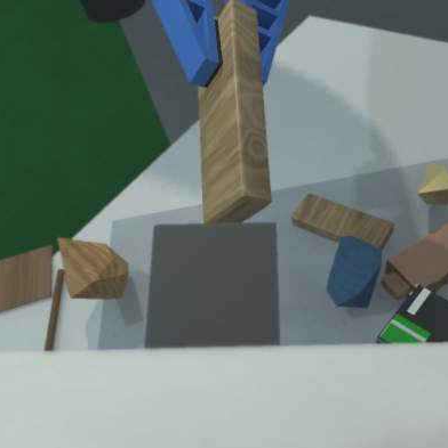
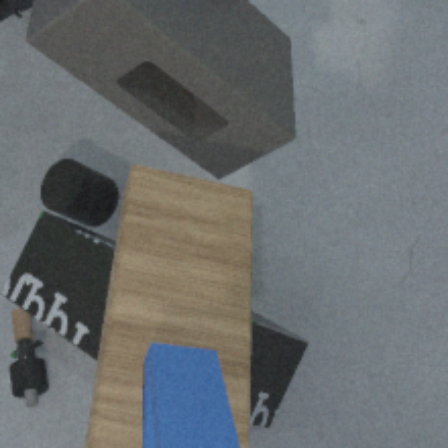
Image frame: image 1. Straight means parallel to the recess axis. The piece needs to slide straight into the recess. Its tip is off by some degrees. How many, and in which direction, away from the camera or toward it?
5.3 degrees, away from the camera.
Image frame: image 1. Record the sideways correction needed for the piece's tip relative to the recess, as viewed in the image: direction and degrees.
Left, 3.4°
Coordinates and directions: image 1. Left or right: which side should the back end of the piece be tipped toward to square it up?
Right
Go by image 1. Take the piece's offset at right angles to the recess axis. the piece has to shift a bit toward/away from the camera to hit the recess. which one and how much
toward, 5.0 mm
